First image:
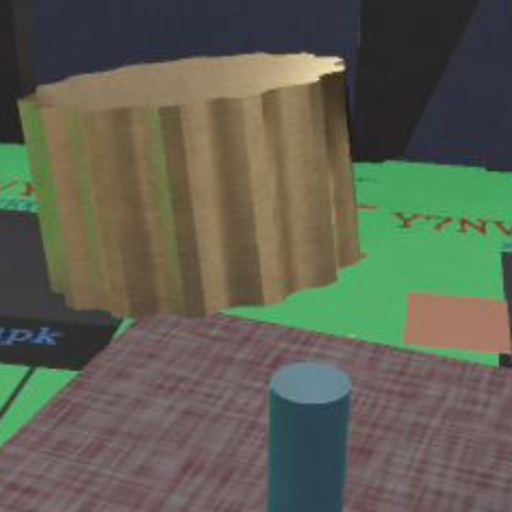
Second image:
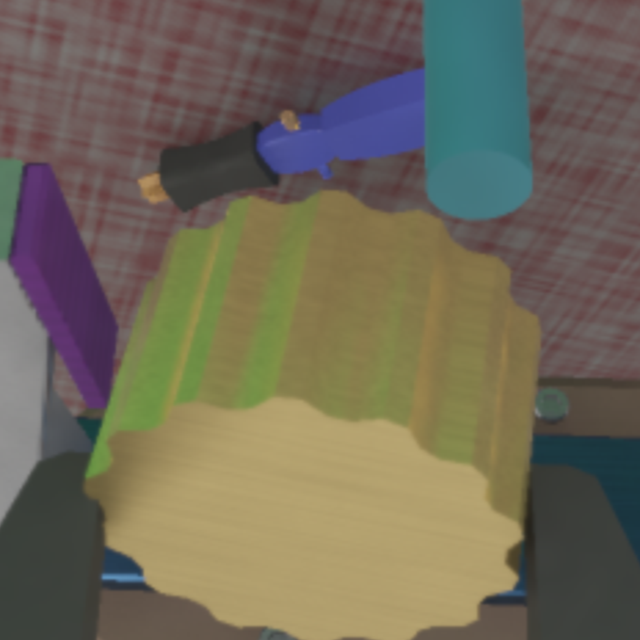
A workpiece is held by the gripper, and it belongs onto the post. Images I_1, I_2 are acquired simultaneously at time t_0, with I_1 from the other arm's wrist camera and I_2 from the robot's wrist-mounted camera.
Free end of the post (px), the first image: [310, 382]
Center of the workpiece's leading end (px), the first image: [207, 263]
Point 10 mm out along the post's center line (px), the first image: [314, 297]
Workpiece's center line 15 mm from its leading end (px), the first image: [188, 112]
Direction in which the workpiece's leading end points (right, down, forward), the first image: [0.09, 0.93, 0.35]
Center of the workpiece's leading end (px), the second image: [342, 336]
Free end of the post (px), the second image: [479, 186]
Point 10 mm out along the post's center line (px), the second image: [483, 286]
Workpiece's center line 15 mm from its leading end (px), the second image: [310, 496]
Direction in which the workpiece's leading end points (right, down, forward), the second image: [0.13, -0.78, 0.61]
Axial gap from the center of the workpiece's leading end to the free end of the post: 13.9 mm
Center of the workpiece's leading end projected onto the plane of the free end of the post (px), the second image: [345, 194]
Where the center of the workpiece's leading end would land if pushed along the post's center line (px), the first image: [207, 384]

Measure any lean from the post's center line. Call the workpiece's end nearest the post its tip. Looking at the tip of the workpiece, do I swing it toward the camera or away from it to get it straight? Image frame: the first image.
Away

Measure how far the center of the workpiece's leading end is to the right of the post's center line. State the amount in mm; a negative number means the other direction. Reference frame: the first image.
-10.8

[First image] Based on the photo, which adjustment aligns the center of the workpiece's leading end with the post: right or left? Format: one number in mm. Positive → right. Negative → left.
10.8

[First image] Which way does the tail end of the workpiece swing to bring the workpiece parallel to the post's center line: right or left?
Right

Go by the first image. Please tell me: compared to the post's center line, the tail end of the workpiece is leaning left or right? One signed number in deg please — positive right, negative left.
-7.3

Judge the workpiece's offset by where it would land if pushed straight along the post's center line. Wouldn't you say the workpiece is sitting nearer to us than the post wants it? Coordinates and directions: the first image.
Yes

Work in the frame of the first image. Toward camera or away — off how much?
0.9 mm toward the camera.

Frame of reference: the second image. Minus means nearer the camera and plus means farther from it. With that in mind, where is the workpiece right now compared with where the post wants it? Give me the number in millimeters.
+0.9 mm
